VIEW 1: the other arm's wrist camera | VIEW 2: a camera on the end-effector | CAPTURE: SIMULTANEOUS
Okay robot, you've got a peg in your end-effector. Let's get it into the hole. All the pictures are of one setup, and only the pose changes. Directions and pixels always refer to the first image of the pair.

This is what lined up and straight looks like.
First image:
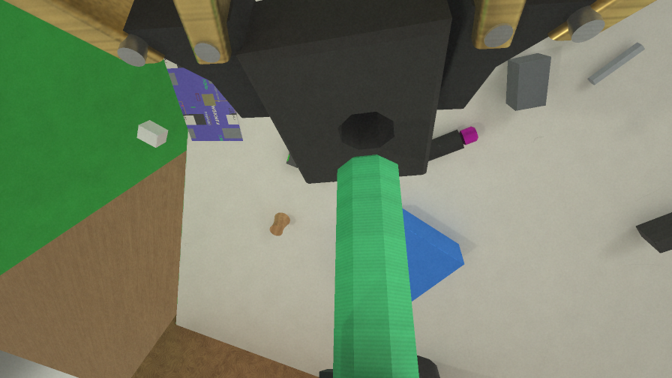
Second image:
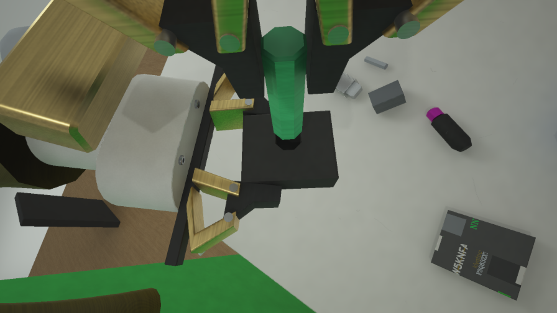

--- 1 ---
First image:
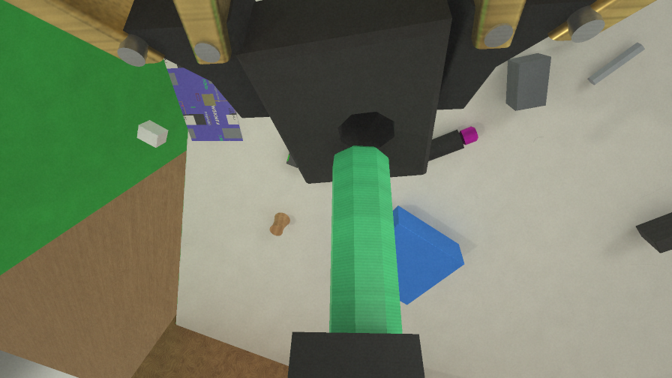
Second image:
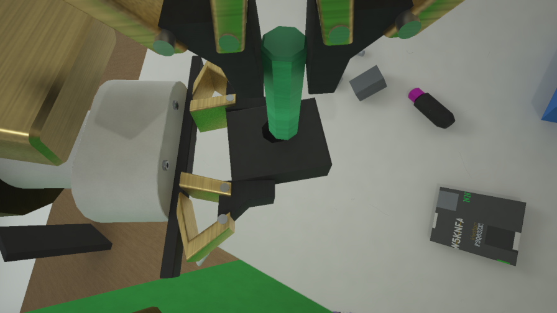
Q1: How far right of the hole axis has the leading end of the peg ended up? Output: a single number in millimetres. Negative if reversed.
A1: -2.0

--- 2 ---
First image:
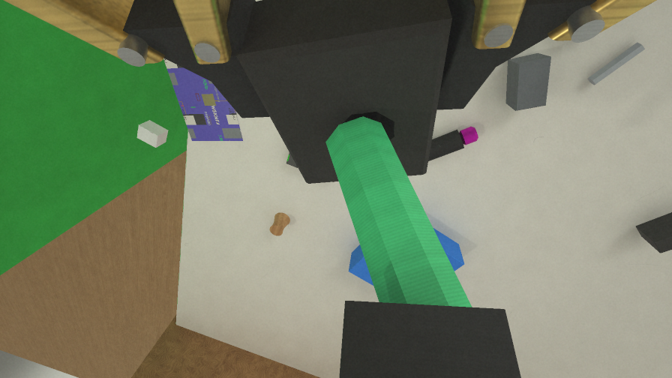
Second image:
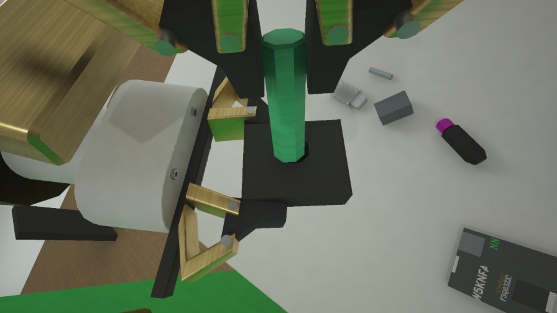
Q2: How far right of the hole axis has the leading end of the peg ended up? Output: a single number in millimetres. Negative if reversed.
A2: -3.3

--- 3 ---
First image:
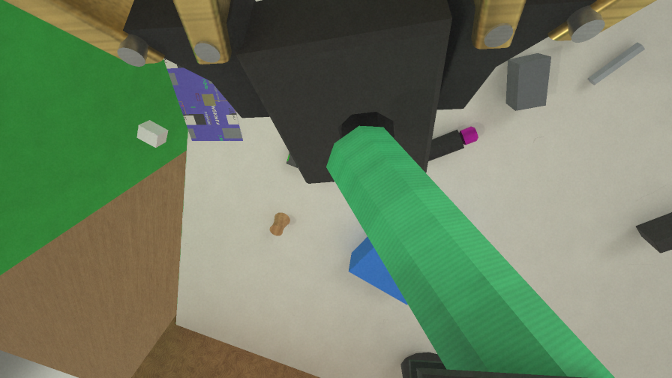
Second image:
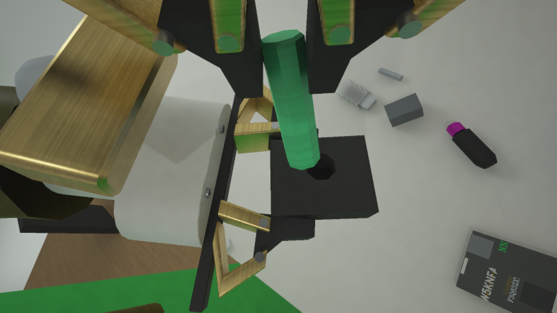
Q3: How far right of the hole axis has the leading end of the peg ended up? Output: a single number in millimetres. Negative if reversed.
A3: -2.3

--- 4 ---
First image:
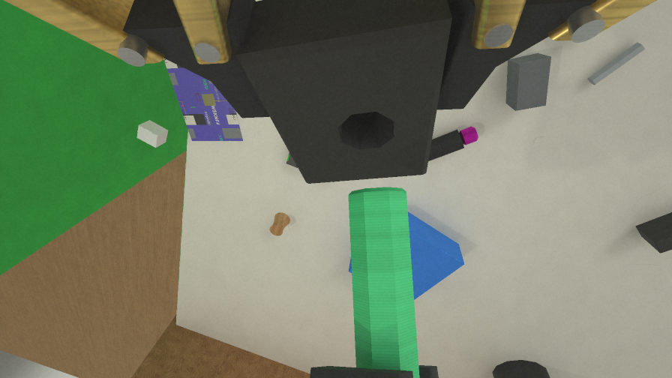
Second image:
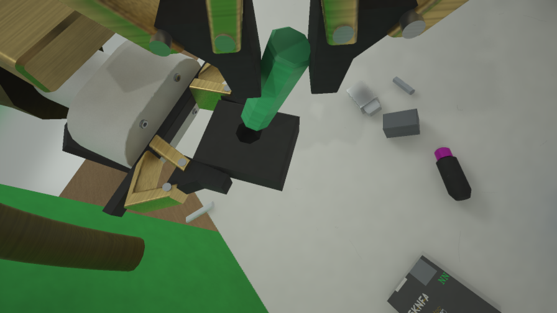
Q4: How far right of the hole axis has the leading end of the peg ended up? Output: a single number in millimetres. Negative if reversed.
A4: +2.0
